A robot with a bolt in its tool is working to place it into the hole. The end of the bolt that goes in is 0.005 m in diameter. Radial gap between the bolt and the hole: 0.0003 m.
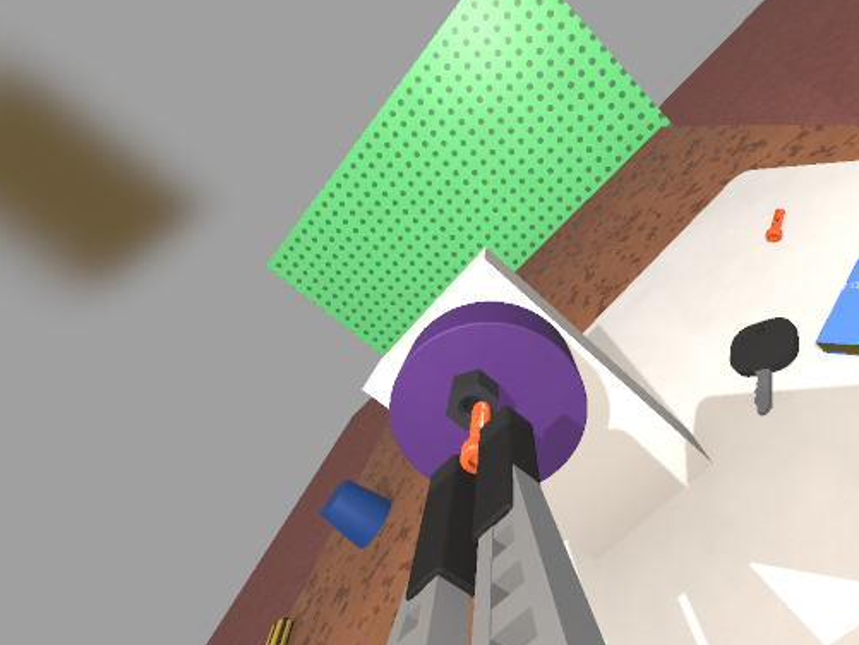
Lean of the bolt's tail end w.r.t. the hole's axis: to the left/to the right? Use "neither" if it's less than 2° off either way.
neither
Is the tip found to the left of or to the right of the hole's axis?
right
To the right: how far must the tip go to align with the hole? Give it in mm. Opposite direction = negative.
-2.8
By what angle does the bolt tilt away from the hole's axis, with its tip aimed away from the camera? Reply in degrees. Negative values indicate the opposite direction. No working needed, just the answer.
+2
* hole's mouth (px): (472, 407)
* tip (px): (481, 409)
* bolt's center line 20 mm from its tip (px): (477, 454)
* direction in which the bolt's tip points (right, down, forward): [-0.04, -0.24, 0.97]
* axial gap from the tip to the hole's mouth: 0.2 mm
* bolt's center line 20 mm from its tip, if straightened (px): (478, 457)
